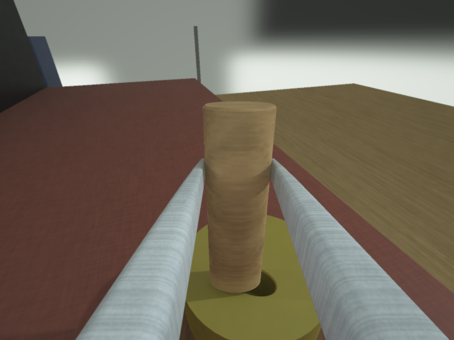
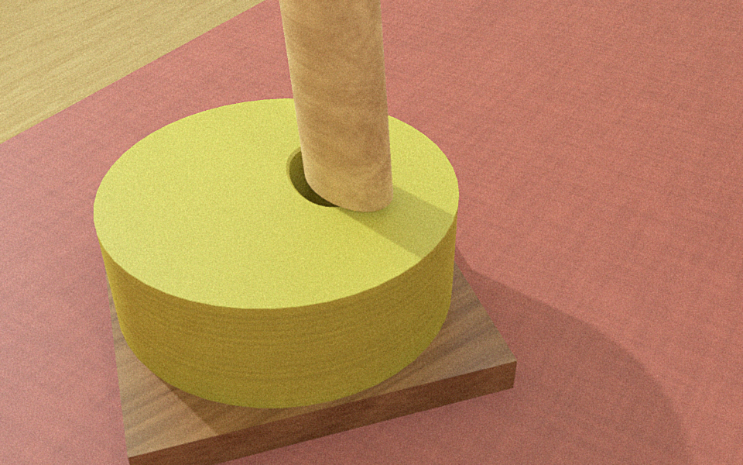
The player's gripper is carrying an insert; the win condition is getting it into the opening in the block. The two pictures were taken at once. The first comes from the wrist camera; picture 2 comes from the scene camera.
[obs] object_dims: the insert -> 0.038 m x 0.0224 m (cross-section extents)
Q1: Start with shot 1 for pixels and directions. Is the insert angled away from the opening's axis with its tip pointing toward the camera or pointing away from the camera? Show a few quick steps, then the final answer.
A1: If it were straight, the insert would be seen about 34° from end-on
It's seen about 39° from end-on
Its back end leans 39 - 34 = 5° away from the camera, so its tip points toward the camera
Answer: toward
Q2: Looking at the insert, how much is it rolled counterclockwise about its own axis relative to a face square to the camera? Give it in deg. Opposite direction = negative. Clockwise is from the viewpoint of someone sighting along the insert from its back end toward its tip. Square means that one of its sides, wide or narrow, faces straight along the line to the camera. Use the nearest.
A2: 3
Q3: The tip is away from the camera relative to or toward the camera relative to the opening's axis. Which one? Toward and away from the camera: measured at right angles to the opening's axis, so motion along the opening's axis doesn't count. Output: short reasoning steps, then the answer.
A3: Shot 1: tip at (235, 280), opening at (250, 279)
Shot 2: tip at (348, 185), opening at (323, 173)
Let g be the gap along the axis, d the offset away from shot 1's camera, and s the offset to the right in shot 1
s ≈ -11.8 mm
In shot 1 it looks -2.0 mm out along the axis: 0.57 g + 0.82 d + 0.04 s = -2.0
In shot 2 it looks -4.1 mm out along the axis: 0.83 g - 0.28 d + 0.48 s = -4.1
Solving: g = 1.0 mm, d = -2.6 mm
Answer: toward
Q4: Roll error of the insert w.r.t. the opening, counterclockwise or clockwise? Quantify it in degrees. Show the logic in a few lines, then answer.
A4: Across its tip, its midline runs from (212, 280) to (258, 280)
Matched to the opening, that would run from (214, 273) to (257, 288)
So it's rolled about 22° counterclockwise
Answer: 22° counterclockwise
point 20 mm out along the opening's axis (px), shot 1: (251, 262)
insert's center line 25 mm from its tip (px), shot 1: (235, 256)
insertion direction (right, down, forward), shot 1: [0.01, 0.86, 0.51]
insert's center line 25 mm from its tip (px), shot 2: (341, 121)
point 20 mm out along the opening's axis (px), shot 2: (321, 122)
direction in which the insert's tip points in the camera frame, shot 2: [0.07, 0.76, 0.64]
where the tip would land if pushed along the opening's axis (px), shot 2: (348, 187)
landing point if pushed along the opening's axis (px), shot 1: (235, 281)
